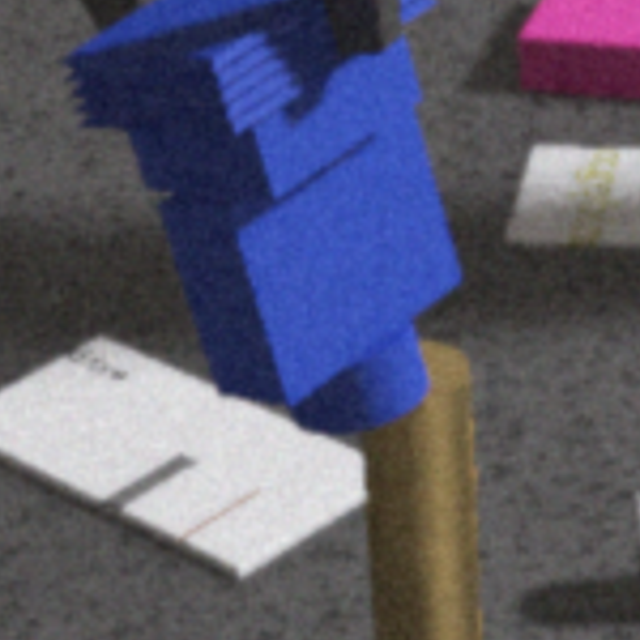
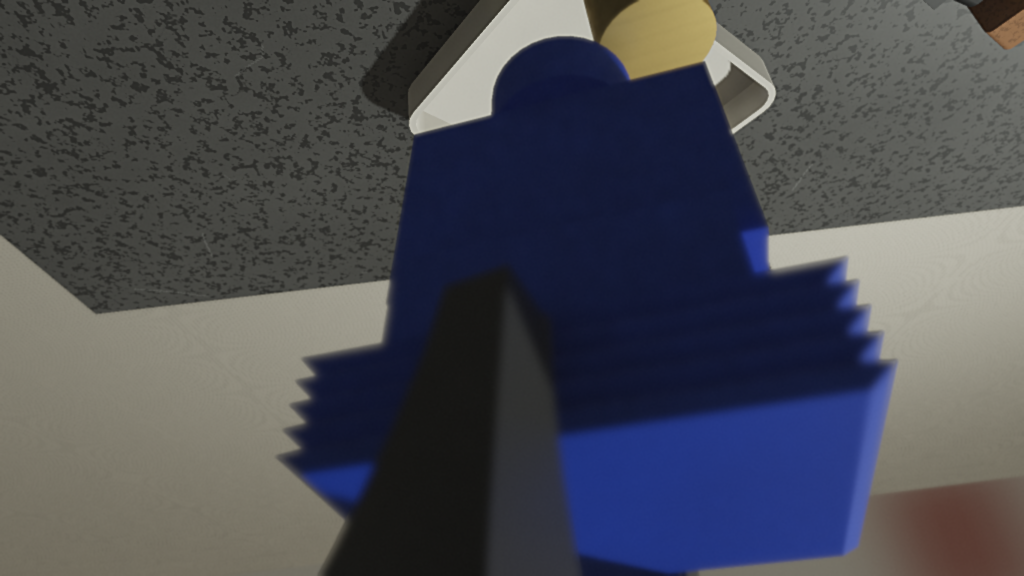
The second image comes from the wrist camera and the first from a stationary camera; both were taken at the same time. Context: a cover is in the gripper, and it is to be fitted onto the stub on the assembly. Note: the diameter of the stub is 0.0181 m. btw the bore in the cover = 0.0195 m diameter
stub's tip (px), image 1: [413, 370]
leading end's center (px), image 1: [360, 402]
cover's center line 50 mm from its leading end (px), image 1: [272, 108]
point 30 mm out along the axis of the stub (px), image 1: [403, 203]
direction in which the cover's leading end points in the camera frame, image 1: [0.28, 0.86, 0.42]
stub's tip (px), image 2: [656, 44]
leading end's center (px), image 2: [561, 101]
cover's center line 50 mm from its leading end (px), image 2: [584, 354]
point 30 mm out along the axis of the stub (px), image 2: [707, 199]
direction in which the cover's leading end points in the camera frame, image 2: [0.00, -0.74, 0.68]
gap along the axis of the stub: 3 mm
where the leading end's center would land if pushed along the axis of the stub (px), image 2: [558, 87]
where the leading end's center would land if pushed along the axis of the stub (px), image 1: [361, 419]
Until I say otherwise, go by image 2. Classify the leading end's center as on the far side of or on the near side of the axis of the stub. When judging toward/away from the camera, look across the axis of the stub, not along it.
far side
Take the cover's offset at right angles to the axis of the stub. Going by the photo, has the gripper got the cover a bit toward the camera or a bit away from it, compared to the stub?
A bit away from the camera, 2 mm.
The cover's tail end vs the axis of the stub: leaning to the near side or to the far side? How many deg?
near side, 13.4°
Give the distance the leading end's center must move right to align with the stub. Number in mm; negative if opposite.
16
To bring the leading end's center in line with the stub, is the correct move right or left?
right
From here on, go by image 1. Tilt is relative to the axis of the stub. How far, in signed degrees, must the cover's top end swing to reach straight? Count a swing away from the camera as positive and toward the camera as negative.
-6.7°
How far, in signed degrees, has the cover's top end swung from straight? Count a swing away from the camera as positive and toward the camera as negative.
+6.7°
